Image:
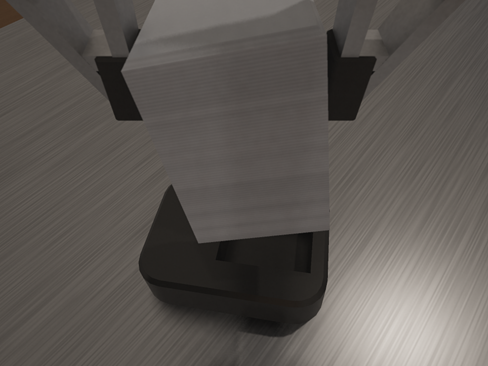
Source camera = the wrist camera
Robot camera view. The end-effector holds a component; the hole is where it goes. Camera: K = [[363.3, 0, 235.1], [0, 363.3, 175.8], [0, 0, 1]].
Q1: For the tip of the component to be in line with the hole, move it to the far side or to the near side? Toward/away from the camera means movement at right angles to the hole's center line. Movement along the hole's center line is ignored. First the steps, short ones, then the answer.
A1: Lower end at [260, 191], hole at [268, 226]
Gap along the axis ≈ 36.5 mm
Pushed straight in, it lands at [263, 257]
Its miss has a component of 30.7 px to the near side
Scale that way ≈ 2.46 px/mm
Offset = 30.7 / 2.46 = 12.5 mm
Final answer: Far side
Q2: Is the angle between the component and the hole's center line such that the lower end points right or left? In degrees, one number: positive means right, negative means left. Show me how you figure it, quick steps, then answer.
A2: Lower end at [260, 191]
30 mm back along its center line: [241, 96]
If it were straight, that would be at [257, 102]
The difference has a component of 16.6 px left
At about 4.79 px/mm, that's 16.6 / 4.79 = 3.5 mm
Its tail end leans asin(3.5 / 30) = 7° that way, so its lower end points right
Final answer: 7
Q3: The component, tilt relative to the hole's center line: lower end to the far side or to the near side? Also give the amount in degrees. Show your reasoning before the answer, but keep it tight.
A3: If it were straight, the component would be seen about 38° from end-on
It's seen about 43° from end-on
Its tail end leans 43 - 38 = 5° to the far side, so its lower end points to the near side
Final answer: Near side, 5°
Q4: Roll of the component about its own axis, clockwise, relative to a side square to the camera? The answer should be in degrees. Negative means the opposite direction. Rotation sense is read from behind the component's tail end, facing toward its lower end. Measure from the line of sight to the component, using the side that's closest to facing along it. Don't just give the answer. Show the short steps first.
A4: Across its lower end, its midline runs from [208, 198] to [315, 185]
Square to the camera, that would run from [208, 202] to [313, 180]
So it's rolled about 7° clockwise
Final answer: 7
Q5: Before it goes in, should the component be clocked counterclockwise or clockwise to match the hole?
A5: clockwise
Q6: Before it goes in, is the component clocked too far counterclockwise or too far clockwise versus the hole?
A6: counterclockwise
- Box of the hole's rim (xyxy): [215, 187, 315, 273]
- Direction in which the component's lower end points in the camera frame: [0.19, 0.70, 0.69]
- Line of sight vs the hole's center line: 33°
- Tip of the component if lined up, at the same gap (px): [267, 157]
